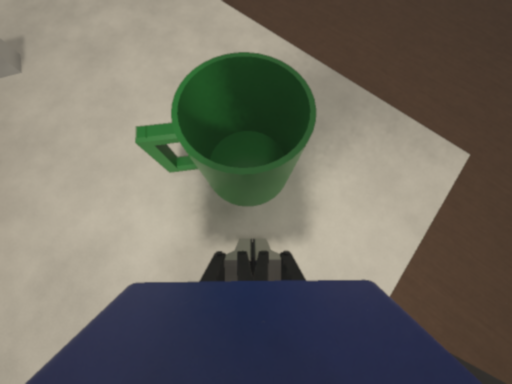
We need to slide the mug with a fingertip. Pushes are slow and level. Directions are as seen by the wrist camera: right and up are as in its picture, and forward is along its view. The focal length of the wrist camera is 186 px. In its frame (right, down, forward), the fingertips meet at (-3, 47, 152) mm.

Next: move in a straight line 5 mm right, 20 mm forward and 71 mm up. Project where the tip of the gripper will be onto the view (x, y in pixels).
(258, 165)

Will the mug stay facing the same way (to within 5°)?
No.
